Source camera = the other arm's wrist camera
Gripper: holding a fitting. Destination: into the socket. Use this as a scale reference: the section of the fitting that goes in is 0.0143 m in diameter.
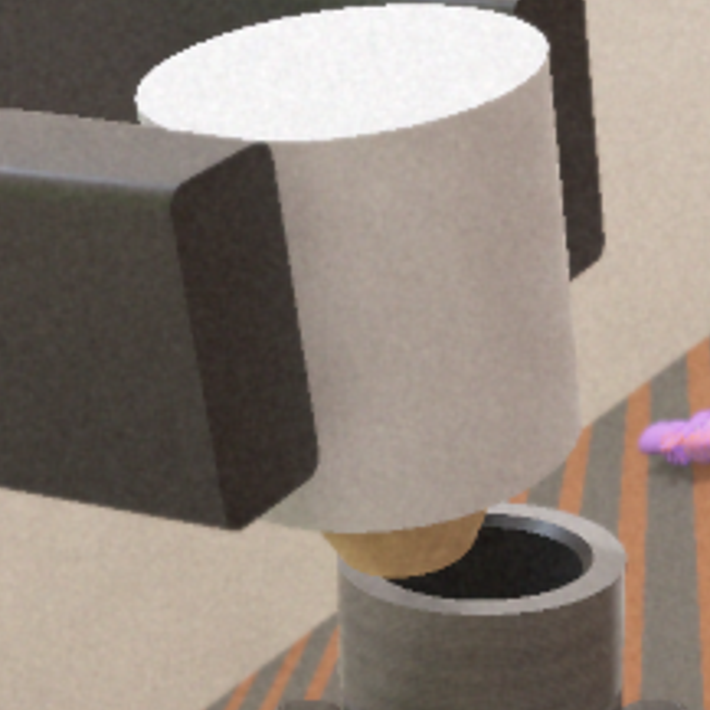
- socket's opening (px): x=481, y=554
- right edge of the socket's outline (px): x=582, y=554
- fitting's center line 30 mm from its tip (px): x=351, y=133
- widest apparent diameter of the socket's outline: 202 px
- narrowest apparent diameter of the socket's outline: 79 px
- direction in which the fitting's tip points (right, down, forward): [0.10, 0.89, 0.44]
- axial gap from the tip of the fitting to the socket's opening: 3.2 mm
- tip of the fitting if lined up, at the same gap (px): x=481, y=513
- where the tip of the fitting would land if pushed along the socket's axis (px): x=407, y=583
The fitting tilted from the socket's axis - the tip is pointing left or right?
right
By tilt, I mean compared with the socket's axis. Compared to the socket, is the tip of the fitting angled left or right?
Right.
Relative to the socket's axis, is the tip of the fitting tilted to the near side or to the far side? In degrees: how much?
far side, 8°
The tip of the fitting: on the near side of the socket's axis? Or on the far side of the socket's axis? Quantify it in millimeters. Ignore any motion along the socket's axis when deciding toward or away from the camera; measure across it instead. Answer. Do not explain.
near side, 5.0 mm
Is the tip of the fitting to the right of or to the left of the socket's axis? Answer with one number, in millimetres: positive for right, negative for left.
-5.2
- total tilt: 10°
